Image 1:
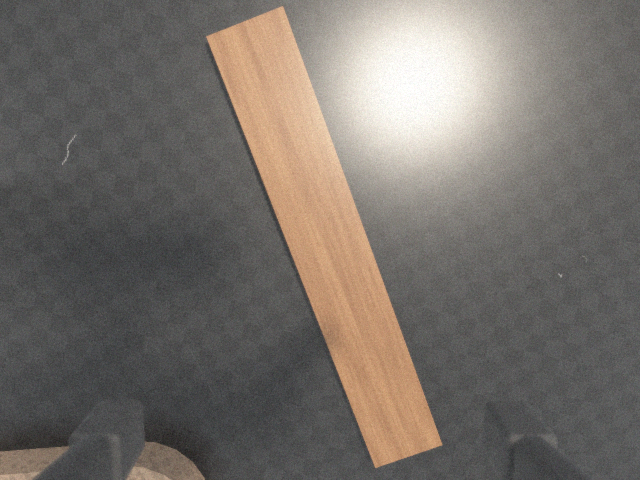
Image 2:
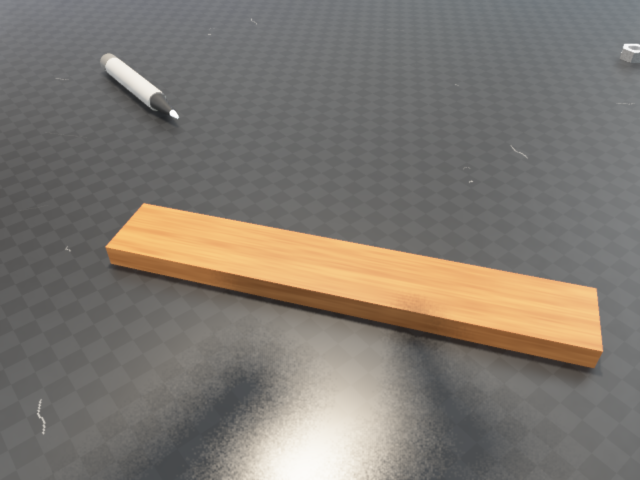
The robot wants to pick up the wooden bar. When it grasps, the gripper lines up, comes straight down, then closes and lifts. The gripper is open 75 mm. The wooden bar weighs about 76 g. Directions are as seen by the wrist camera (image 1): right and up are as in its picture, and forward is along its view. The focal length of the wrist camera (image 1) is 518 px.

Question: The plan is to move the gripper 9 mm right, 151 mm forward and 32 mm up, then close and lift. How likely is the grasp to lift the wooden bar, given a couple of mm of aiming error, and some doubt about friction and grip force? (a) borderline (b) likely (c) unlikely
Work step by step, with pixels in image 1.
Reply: Open fingertips: (262, 258) and (408, 258)
Their height above the table: 23 mm
Way in: clear.
Between the pads: nothing. They close 11 mm short of it.
Answer: c
